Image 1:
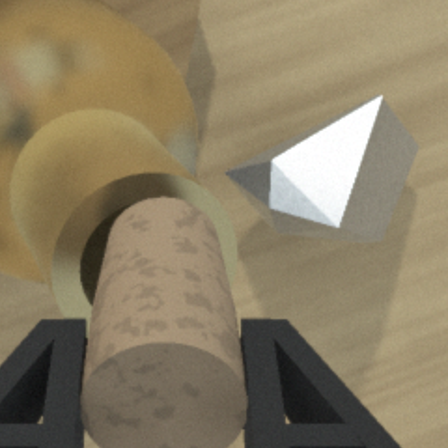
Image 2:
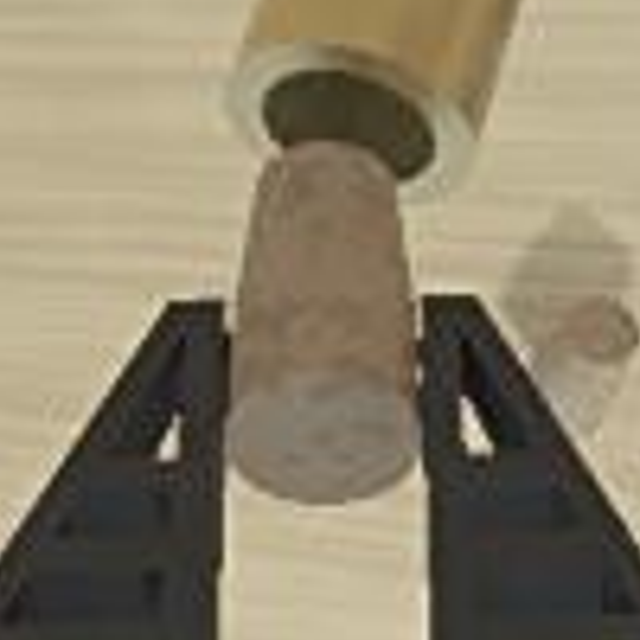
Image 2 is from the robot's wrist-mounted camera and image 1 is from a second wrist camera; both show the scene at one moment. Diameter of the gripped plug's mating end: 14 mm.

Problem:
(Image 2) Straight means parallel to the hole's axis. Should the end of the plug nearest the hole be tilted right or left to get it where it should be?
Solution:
right
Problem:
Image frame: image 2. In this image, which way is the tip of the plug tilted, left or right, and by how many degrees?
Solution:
Left, 12.2 degrees
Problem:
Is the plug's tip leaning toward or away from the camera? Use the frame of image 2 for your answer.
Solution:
It's leaning away from the camera.
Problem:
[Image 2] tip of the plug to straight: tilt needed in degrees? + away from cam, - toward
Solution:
-15.6°
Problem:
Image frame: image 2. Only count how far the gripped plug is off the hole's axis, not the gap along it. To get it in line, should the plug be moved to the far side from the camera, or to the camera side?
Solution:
To the camera side, 4 mm.
